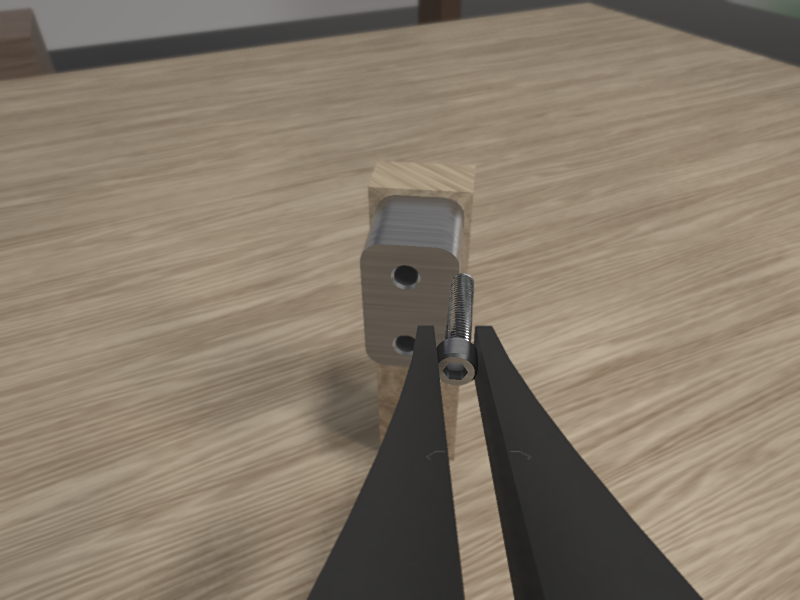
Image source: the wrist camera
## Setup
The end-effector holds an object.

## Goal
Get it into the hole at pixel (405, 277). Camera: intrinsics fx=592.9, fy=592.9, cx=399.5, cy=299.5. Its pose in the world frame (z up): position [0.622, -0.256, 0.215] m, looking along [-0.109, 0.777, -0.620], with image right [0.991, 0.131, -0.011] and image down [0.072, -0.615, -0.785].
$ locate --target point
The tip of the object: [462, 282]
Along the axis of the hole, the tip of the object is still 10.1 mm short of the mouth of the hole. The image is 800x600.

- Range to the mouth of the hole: 16.6 cm
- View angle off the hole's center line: 36.8 deg
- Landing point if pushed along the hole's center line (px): [464, 260]
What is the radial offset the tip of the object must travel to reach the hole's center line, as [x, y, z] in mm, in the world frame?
[-16.0, 0.0, -7.2]
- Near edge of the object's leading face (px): [464, 272]
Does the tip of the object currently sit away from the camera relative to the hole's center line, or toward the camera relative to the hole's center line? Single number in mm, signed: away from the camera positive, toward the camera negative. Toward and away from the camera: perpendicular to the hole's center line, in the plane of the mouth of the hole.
-9
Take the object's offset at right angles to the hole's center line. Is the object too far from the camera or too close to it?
Too close to the camera, by 9 mm.
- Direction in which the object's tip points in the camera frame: [0.13, -0.58, 0.80]
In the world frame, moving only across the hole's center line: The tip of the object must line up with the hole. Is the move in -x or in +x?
-x
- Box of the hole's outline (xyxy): [393, 267, 417, 287]
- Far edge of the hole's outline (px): [404, 287]
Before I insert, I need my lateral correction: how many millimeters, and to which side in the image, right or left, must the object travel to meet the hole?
15 mm, left
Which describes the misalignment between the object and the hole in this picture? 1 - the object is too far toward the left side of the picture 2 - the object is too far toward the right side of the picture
2
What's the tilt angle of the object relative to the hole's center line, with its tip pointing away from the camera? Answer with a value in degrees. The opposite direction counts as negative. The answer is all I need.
2.5
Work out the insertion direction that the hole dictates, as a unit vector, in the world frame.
[0.00, 1.00, 0.00]
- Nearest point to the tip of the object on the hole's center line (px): [400, 299]
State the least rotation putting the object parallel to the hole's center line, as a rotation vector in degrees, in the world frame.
[3, 0, 0]
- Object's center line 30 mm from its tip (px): [456, 359]
